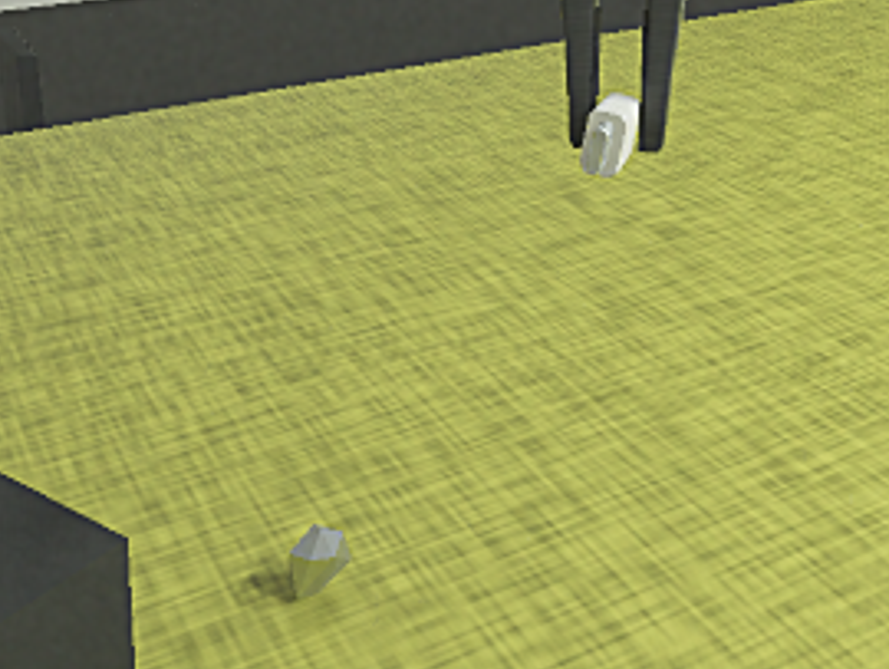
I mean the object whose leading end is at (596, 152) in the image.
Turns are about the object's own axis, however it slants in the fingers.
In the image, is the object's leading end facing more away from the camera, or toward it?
Toward

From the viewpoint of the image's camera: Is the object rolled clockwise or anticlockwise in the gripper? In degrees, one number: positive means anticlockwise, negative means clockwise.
-11
